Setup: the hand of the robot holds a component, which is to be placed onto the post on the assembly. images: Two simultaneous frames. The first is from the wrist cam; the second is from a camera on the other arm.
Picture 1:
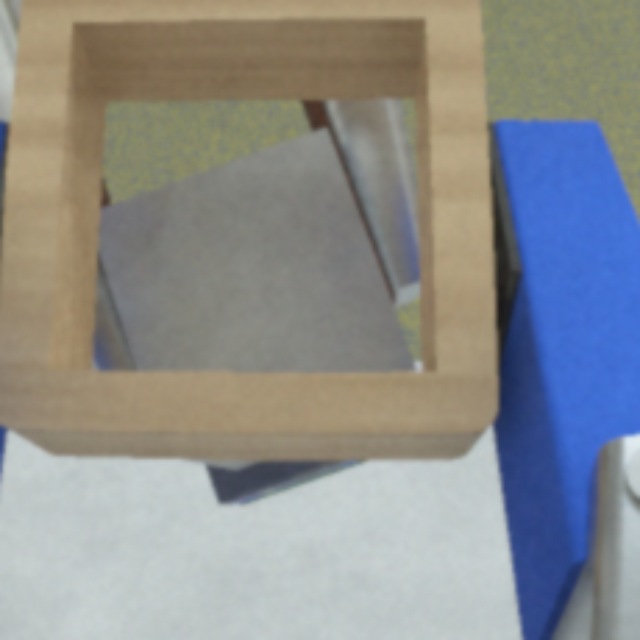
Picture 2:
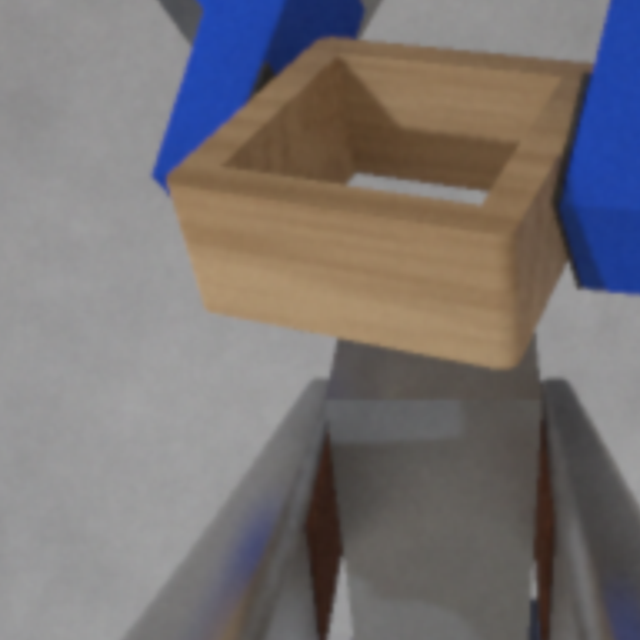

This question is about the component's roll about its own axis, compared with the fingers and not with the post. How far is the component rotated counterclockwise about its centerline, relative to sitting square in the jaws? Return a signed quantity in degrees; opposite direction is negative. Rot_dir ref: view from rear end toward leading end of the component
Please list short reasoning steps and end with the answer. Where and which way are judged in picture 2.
Across its leading end, its midline runs from (277, 224) to (564, 271)
Square in the fingers, that would run from (275, 226) to (565, 269)
So it's rolled about 1° clockwise
Answer: -1

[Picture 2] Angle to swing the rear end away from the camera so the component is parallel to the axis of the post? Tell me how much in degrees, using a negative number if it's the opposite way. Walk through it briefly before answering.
If it were straight, the component would be seen about 61° from end-on
It's seen about 56° from end-on
Its rear end leans 61 - 56 = 5° toward the camera, so its leading end points away from the camera
Answer: 5

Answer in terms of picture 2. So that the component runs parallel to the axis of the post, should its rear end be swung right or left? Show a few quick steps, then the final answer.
Leading end at (414, 246)
10 mm back along its center line: (405, 162)
If it were straight, that would be at (410, 158)
The difference has a component of 5.4 px left
At about 10.02 px/mm, that's 5.4 / 10.02 = 0.5 mm
Its rear end leans asin(0.5 / 10) = 3° that way, so its leading end points right
Answer: Right

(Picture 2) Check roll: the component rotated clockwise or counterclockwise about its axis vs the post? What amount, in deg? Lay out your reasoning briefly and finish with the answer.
Across its leading end, its midline runs from (277, 224) to (564, 271)
Matched to the post, that would run from (260, 253) to (569, 240)
So it's rolled about 20° clockwise
Answer: Clockwise, 20 degrees

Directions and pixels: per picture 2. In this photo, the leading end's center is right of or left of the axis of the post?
Left
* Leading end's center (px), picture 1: (257, 249)
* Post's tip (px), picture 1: (247, 289)
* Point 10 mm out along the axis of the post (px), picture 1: (236, 269)
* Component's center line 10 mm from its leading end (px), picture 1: (248, 209)
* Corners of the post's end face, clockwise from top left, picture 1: (86, 213), (326, 127), (416, 368), (165, 456)
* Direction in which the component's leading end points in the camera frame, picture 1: [0.07, 0.32, 0.94]
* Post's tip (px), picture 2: (436, 337)
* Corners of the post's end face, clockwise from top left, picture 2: (347, 285), (531, 285), (541, 399), (325, 399)
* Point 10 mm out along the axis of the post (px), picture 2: (434, 261)
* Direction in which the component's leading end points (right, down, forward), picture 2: [0.05, 0.74, 0.68]
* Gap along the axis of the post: 12.1 mm
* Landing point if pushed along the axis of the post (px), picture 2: (418, 340)
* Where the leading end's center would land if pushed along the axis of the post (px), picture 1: (268, 275)
